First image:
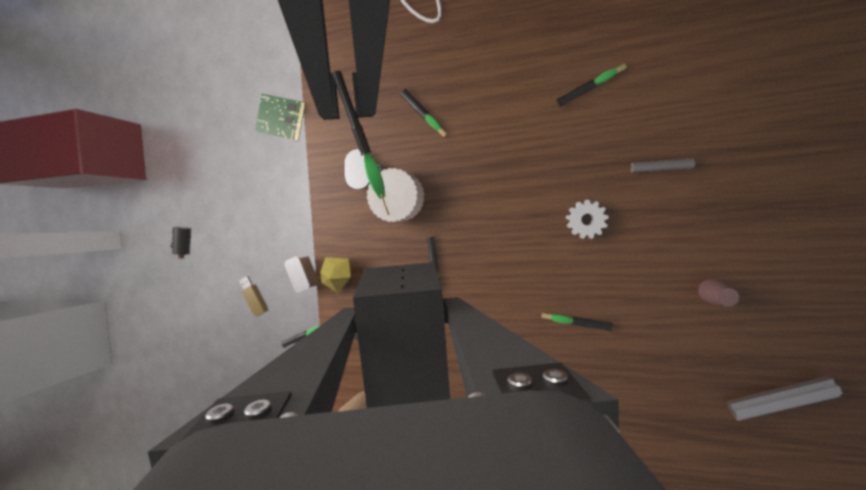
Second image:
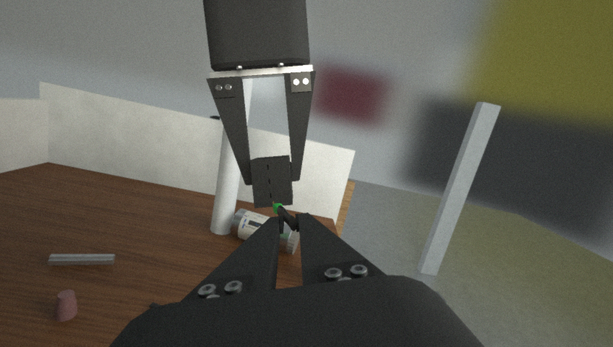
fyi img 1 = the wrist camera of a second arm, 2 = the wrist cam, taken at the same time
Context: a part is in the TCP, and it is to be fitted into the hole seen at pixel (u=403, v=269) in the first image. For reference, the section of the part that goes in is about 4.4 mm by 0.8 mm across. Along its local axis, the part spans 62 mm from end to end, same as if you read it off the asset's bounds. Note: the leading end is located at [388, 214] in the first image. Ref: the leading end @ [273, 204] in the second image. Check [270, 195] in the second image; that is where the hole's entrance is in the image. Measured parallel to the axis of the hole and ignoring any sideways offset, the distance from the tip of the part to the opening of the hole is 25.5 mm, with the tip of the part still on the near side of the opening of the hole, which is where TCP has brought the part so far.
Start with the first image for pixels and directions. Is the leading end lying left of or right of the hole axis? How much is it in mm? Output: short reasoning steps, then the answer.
Leading end at [388, 214], hole at [403, 269]
Gap along the axis ≈ 25.5 mm
Pushed straight in, it lands at [394, 269]
Its miss has a component of 8.8 px left
Scale that way ≈ 2.18 px/mm
Offset = 8.8 / 2.18 = 4.0 mm
So: Left, 4.0 mm
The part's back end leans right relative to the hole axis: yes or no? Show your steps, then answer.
Leading end at [388, 214]
50 mm back along its center line: [347, 103]
If it were straight, that would be at [376, 97]
The difference has a component of 29.5 px left
At about 2.39 px/mm, that's 29.5 / 2.39 = 12.3 mm
Its back end leans asin(12.3 / 50) = 14° that way, so its leading end points right
So: No
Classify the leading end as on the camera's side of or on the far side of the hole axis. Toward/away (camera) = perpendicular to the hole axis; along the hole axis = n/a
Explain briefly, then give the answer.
Leading end at [388, 214], hole at [403, 269]
Gap along the axis ≈ 25.5 mm
Pushed straight in, it lands at [394, 269]
Its miss has a component of 1.3 px away from the camera
Scale that way ≈ 0.56 px/mm
Offset = 1.3 / 0.56 = 2.3 mm
So: Far side
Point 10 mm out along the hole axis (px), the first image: [401, 248]
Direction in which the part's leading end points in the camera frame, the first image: [0.32, 0.92, 0.21]
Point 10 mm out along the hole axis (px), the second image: [269, 197]
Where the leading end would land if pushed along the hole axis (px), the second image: [275, 197]
